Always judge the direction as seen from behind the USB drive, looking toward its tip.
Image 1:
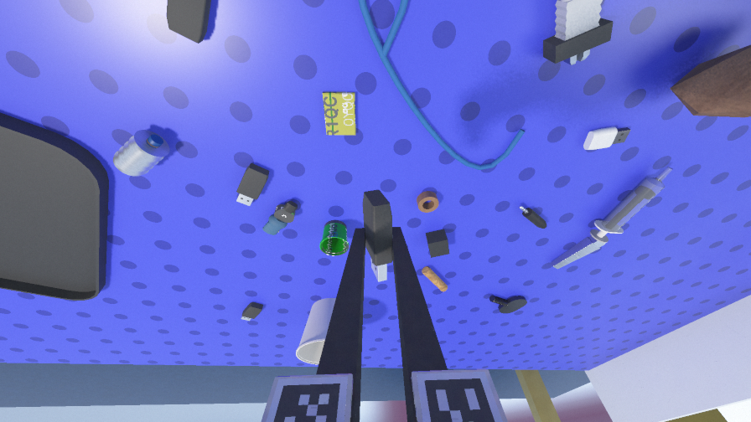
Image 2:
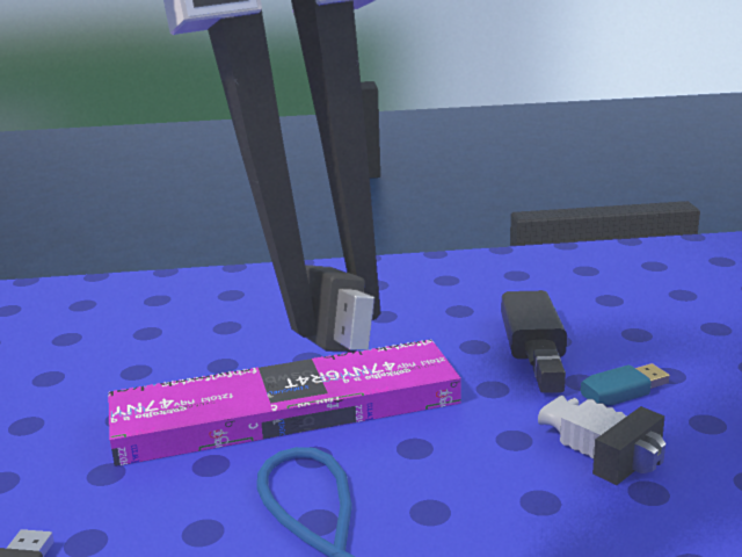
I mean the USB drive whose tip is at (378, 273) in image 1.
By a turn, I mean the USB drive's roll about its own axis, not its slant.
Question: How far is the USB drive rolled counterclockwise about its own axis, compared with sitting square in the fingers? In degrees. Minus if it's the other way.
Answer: 17
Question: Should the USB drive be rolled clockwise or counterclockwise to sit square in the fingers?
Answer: Clockwise
